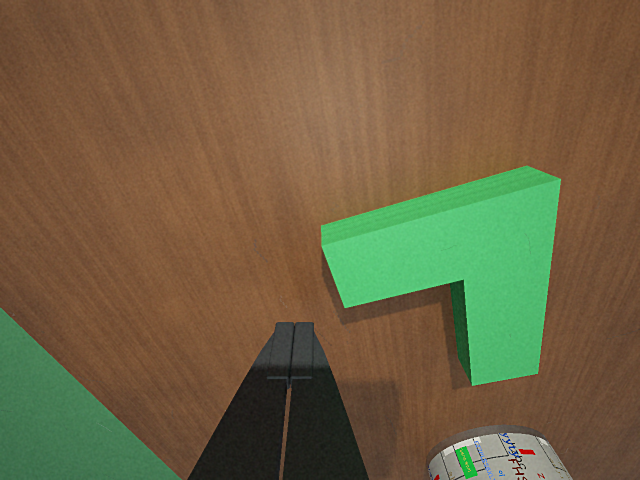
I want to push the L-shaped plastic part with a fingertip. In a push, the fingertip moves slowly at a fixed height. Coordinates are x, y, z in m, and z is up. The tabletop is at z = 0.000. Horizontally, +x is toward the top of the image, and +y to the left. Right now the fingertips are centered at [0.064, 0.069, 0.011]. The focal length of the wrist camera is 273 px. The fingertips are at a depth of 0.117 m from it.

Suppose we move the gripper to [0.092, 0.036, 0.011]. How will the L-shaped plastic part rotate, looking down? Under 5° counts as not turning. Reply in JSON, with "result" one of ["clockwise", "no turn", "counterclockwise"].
{"result": "clockwise"}
